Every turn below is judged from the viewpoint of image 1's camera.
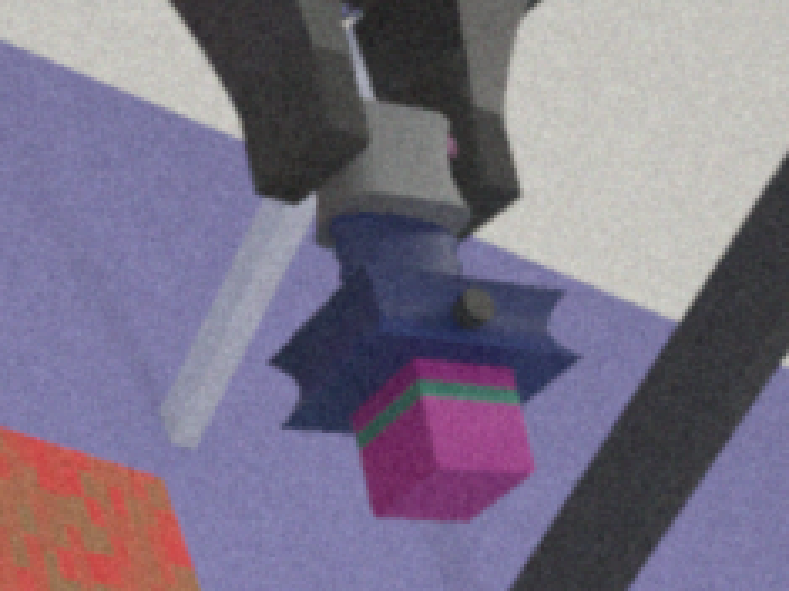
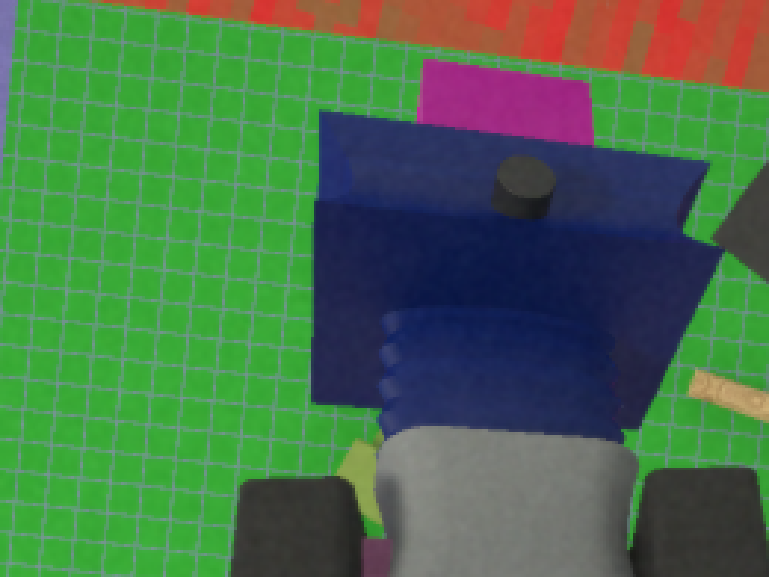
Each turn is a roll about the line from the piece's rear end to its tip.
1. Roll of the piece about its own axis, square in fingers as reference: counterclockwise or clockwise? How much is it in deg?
10.3 deg counterclockwise
